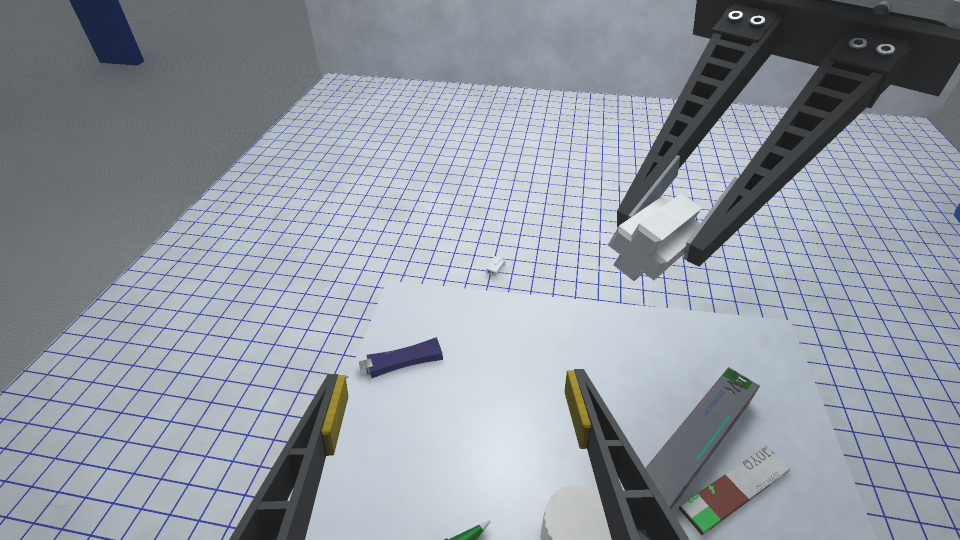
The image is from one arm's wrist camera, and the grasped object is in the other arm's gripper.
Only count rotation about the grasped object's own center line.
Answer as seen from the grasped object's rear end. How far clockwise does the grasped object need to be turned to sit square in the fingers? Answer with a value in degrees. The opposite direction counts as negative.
13

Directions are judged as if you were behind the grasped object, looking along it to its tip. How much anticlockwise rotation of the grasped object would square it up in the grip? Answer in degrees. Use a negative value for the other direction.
-13
